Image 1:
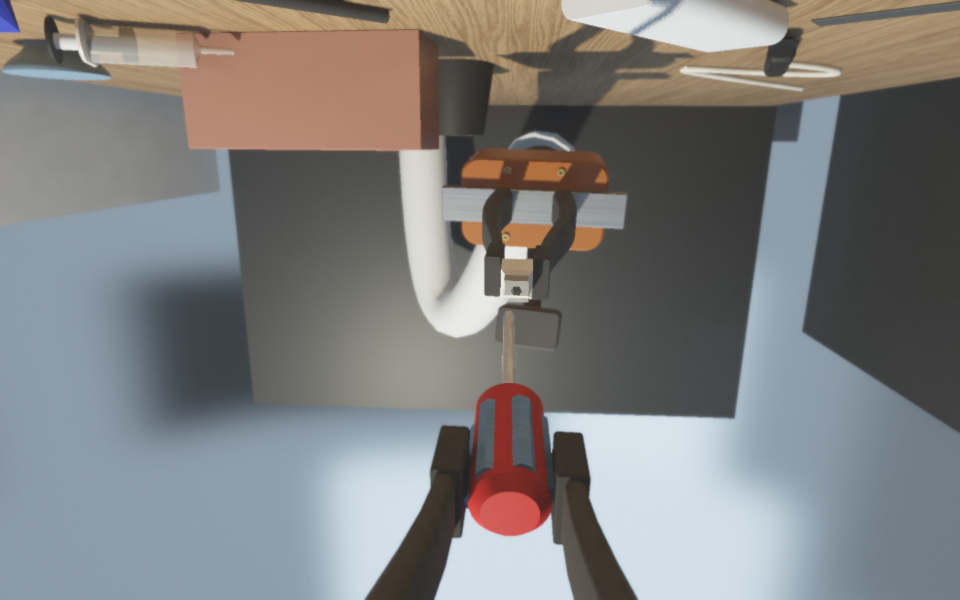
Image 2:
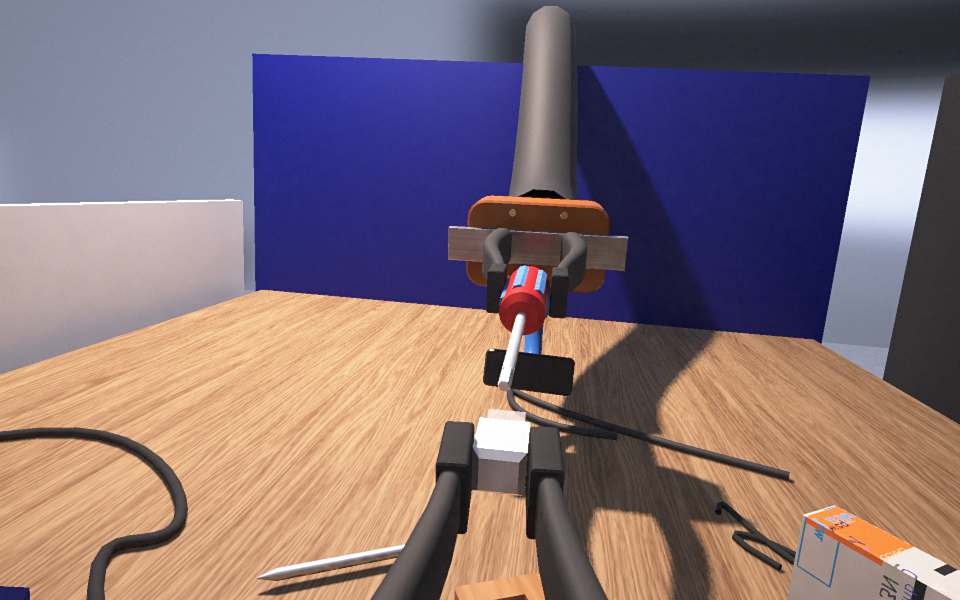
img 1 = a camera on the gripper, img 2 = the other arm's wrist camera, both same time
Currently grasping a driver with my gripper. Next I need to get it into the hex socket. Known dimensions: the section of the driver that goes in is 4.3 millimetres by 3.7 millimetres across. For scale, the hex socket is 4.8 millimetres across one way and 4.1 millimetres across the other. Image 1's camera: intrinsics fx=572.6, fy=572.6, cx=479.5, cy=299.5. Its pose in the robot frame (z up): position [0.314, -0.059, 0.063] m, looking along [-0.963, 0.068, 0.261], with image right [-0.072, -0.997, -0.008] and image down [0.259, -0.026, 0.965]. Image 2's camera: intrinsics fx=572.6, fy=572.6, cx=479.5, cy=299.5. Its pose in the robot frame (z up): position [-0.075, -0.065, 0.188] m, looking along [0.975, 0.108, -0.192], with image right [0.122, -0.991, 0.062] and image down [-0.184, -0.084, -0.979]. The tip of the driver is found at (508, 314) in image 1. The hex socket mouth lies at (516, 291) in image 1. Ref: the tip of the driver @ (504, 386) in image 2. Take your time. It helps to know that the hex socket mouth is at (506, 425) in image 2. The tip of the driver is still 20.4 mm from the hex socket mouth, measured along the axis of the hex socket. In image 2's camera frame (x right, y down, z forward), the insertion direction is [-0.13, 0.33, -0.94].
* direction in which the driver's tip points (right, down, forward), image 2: [-0.16, 0.35, -0.92]

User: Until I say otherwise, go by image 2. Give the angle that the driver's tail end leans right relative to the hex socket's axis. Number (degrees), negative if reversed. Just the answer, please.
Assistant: +2
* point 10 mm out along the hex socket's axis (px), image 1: (516, 300)
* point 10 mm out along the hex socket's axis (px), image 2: (509, 407)

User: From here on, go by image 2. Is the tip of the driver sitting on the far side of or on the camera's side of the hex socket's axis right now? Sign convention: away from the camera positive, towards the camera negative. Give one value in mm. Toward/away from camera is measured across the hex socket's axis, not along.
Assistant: -1.2
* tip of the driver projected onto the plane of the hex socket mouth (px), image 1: (510, 294)

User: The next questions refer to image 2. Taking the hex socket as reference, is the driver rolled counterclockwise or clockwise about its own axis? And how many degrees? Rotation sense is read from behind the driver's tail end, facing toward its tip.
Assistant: counterclockwise, 4°
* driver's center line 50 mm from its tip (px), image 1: (509, 387)

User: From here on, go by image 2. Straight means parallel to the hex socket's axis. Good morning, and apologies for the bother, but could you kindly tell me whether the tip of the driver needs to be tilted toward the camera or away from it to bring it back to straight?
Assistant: Toward
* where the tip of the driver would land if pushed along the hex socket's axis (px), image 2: (497, 419)
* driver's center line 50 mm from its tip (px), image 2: (519, 325)
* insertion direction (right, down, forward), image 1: [0.07, -0.40, 0.91]
